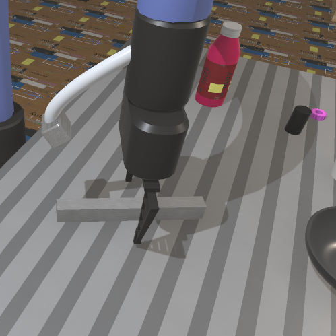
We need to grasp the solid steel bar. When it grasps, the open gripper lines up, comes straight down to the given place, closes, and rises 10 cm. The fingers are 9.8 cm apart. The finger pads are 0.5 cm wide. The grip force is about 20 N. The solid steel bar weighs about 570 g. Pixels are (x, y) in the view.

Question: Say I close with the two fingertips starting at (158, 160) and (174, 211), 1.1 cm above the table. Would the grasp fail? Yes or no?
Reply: Yes
